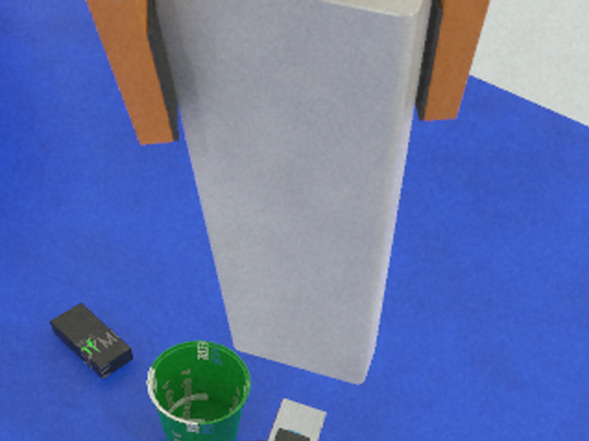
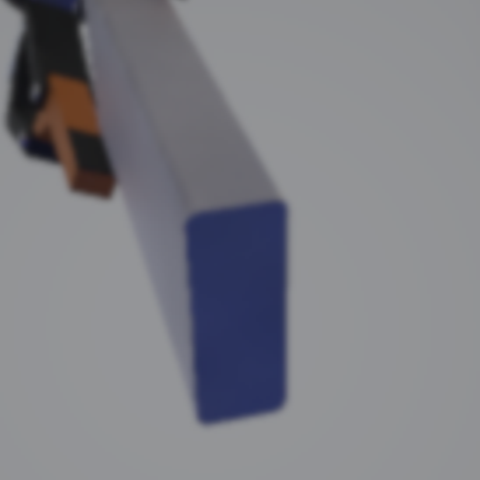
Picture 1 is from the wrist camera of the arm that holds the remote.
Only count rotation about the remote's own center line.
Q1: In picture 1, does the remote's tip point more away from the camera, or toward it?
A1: Away

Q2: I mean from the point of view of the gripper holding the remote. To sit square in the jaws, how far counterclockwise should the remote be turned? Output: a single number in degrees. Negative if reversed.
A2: 24.2
